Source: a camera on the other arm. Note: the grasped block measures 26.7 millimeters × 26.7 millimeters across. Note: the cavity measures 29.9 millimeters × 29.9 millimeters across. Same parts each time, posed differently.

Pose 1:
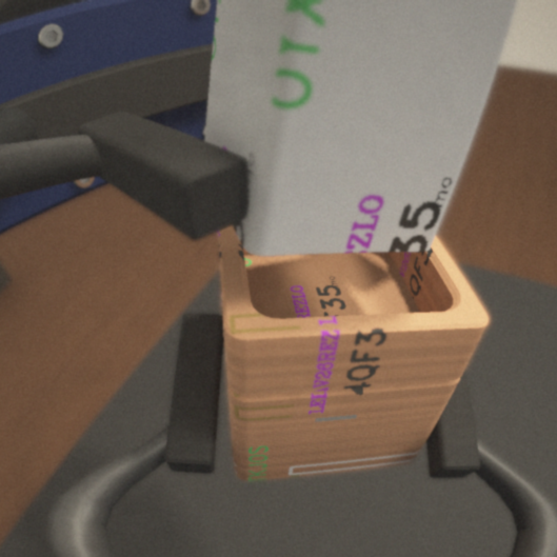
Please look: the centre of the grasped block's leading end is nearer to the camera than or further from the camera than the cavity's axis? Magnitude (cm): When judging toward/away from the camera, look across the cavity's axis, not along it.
Nearer, 0.2 cm
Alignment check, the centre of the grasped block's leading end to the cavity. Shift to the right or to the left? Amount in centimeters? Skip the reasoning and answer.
Right, 0.5 cm
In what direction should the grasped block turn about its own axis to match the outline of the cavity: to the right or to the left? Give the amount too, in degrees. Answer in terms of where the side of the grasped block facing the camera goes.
Left, 11.2 degrees
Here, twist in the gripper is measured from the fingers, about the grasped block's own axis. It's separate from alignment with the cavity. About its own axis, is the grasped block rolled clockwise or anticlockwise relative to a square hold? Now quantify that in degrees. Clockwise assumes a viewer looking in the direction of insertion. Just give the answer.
Clockwise, 22.9 degrees
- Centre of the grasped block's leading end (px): (311, 201)

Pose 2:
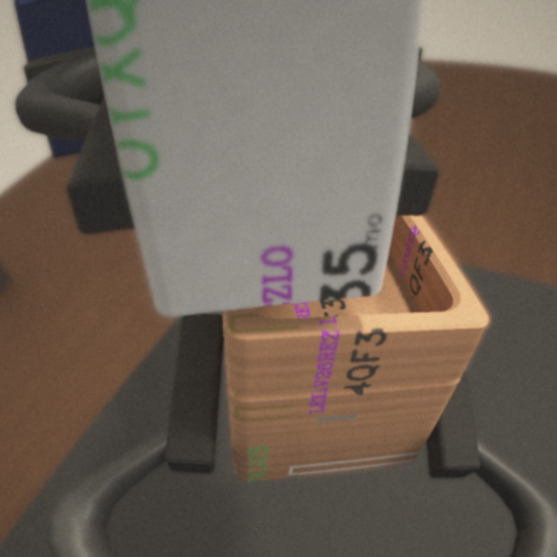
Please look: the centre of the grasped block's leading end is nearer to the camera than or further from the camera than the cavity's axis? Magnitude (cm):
Nearer, 0.9 cm
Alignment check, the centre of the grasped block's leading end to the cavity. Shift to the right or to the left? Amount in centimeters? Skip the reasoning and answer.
Right, 1.2 cm
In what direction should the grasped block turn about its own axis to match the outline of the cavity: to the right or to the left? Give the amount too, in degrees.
Left, 1.0 degrees
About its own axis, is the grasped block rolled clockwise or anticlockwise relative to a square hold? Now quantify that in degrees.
0.0 degrees
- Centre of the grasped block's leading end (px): (258, 239)

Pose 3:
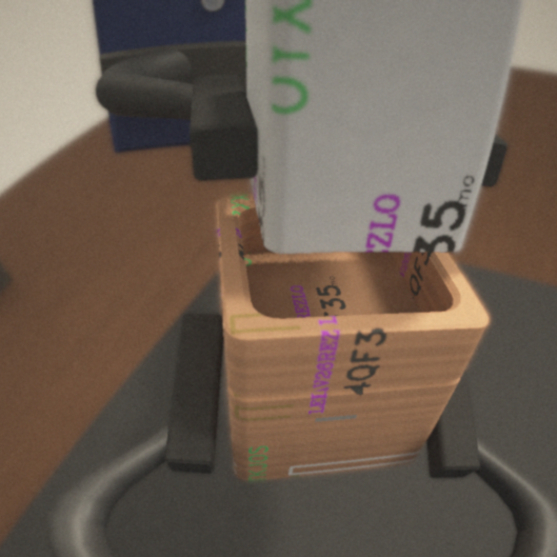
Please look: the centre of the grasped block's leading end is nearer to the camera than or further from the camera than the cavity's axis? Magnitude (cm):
0.0 cm
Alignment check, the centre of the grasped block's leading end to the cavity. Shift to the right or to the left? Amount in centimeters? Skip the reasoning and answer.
0.0 cm
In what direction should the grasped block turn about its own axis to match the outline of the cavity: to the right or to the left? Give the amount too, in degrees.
0.0 degrees
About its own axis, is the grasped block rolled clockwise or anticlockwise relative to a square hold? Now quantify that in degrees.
0.0 degrees
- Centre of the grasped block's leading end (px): (346, 201)

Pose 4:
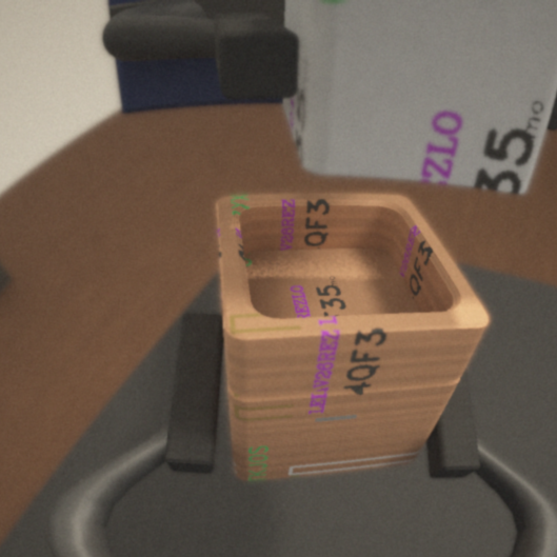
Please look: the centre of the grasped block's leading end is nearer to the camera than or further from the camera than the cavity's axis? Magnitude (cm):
Nearer, 0.2 cm
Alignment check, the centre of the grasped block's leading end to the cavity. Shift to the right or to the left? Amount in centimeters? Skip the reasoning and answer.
Left, 0.5 cm
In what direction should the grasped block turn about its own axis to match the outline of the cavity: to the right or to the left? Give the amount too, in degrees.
Right, 3.8 degrees
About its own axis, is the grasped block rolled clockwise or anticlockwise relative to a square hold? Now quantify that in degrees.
Clockwise, 3.8 degrees
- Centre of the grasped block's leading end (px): (394, 138)

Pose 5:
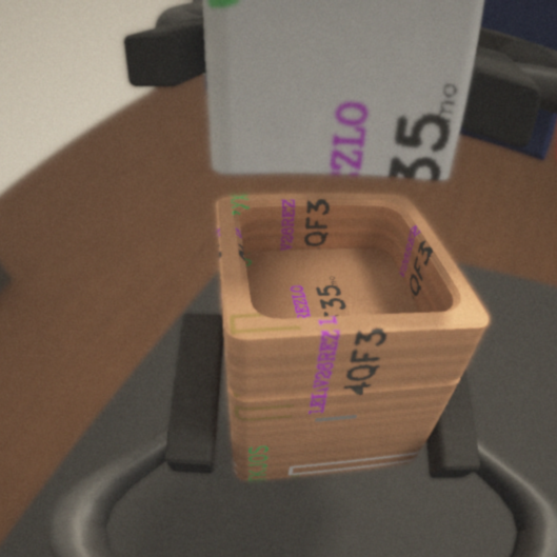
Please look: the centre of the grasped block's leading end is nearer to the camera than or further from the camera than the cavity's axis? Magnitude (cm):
Nearer, 0.3 cm
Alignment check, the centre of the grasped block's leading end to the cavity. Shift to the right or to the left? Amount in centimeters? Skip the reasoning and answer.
Right, 0.5 cm
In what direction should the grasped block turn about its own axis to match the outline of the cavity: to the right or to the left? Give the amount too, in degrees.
Right, 2.1 degrees
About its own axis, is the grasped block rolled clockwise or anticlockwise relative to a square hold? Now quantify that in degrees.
Anticlockwise, 24.7 degrees
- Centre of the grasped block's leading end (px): (317, 133)

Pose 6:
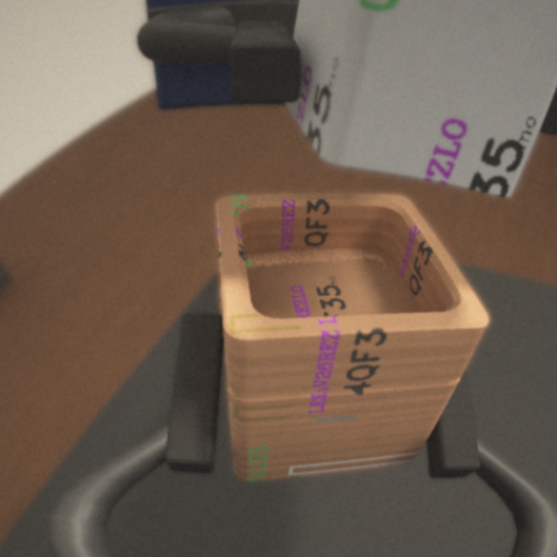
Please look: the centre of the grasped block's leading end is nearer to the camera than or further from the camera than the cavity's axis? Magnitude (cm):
Further, 0.2 cm
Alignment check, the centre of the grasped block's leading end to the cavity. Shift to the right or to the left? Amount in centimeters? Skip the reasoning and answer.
Left, 0.5 cm
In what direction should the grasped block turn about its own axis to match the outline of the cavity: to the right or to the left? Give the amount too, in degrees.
Left, 1.2 degrees
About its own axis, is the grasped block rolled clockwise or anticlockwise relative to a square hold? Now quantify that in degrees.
Anticlockwise, 6.5 degrees
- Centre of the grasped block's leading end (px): (391, 139)

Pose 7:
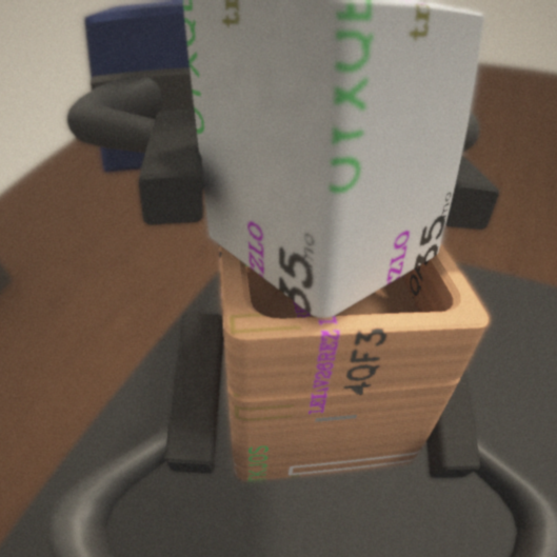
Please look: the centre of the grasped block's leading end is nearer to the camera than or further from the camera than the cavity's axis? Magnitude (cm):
Nearer, 0.1 cm
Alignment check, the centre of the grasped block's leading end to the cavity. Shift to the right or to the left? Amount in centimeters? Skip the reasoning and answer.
Right, 0.3 cm
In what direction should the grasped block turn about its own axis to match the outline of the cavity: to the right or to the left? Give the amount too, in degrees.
Left, 31.8 degrees
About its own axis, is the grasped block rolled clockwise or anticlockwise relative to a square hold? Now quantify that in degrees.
Anticlockwise, 31.8 degrees
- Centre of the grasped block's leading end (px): (324, 239)

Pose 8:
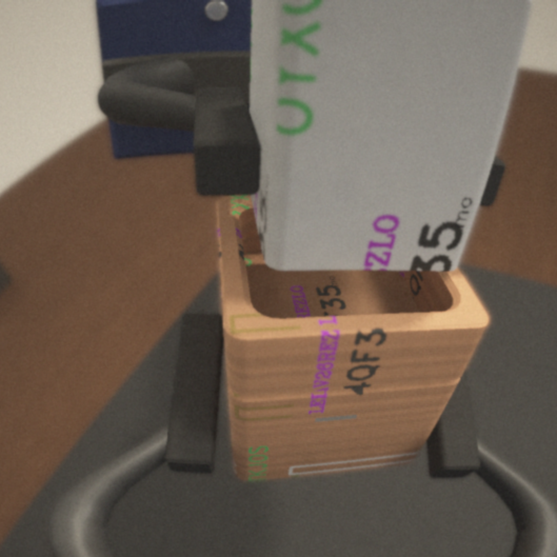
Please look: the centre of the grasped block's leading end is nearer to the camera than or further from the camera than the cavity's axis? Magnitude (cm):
Nearer, 0.1 cm
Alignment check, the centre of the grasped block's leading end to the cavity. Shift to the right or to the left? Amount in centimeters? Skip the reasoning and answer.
0.0 cm
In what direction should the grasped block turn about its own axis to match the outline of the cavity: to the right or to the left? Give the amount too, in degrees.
0.0 degrees
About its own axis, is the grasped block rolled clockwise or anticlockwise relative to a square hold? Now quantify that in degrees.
0.0 degrees
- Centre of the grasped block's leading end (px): (345, 217)
